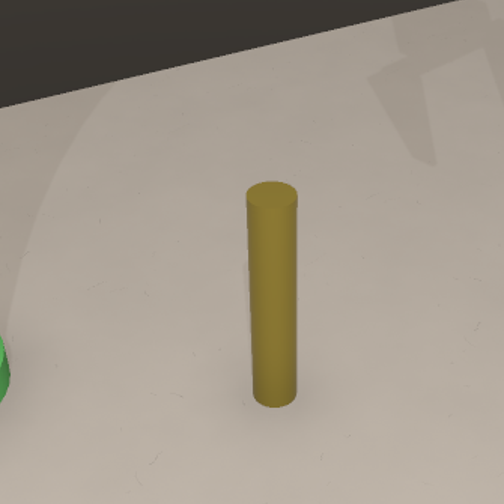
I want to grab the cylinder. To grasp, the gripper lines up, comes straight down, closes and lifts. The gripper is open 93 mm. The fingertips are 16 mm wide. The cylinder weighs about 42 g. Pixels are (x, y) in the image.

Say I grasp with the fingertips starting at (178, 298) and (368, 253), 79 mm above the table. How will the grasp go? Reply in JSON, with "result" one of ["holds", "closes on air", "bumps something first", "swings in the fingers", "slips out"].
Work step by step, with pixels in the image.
Way in: clear.
The fingers overlap it by 39 mm from their tips.
Width at the pads: 22 mm
Once gripped, the pads press on it head-on.
Weight: about 42 g
Center of mass: (273, 301), 6 mm horizontally from the middle of where it's gripped
The pads can hold that.
Answer: {"result": "holds"}
